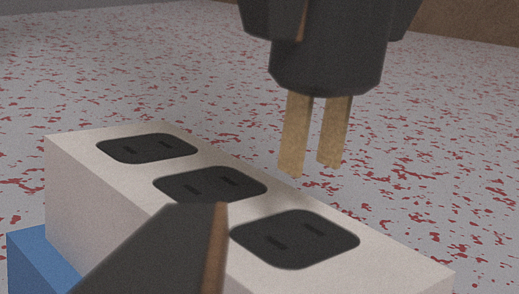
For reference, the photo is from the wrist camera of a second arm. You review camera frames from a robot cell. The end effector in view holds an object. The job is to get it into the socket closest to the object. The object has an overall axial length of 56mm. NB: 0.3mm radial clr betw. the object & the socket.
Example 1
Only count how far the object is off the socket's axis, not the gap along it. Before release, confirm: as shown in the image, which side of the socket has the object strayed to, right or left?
Right
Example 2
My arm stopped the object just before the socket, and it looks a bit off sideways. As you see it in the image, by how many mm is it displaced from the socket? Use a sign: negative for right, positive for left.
-0.8 mm
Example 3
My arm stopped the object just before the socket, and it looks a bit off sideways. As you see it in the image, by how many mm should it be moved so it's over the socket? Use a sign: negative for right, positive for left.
+0.8 mm
